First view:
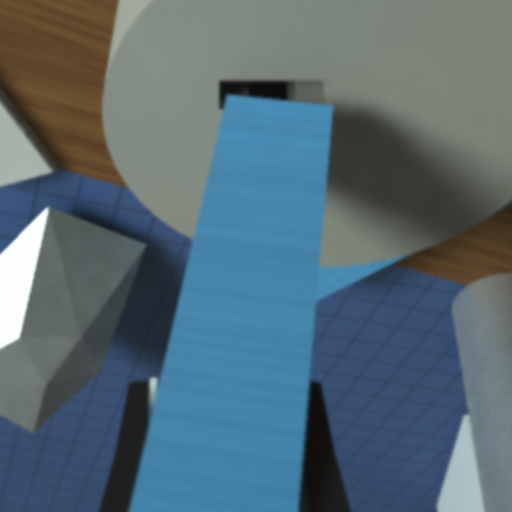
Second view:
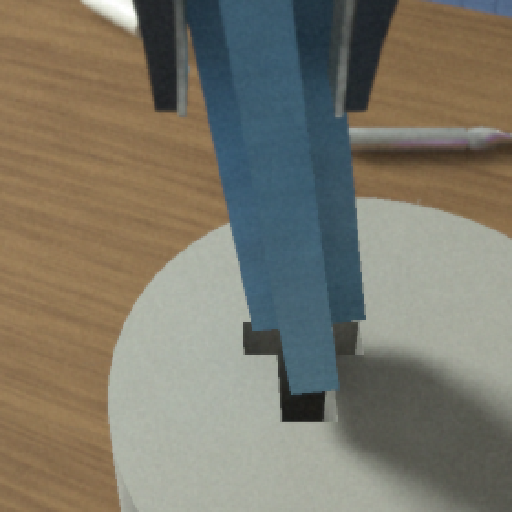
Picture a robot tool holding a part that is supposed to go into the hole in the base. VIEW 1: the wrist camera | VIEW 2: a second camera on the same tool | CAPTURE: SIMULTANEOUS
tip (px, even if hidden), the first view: (277, 134)
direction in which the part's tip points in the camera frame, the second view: [0.16, 0.77, 0.62]
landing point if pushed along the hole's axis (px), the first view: (276, 117)
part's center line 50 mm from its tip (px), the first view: (244, 347)
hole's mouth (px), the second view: (305, 369)
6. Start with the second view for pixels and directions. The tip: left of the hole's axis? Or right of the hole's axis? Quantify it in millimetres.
right, 0.7 mm
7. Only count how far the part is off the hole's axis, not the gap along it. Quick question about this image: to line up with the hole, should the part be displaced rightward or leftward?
It should be displaced leftward.
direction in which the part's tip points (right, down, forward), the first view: [0.16, -0.66, 0.73]
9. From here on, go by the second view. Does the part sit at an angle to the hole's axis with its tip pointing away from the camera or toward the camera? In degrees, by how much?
away, 1.4 deg
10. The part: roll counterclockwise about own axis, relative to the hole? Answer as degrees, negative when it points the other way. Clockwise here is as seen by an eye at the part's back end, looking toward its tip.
0.0
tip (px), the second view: (311, 347)
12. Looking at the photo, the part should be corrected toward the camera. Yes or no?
Yes
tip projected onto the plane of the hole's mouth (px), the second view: (309, 365)
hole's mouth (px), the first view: (272, 120)
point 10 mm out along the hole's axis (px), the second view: (308, 334)
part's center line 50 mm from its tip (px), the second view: (279, 134)
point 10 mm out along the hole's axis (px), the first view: (274, 154)
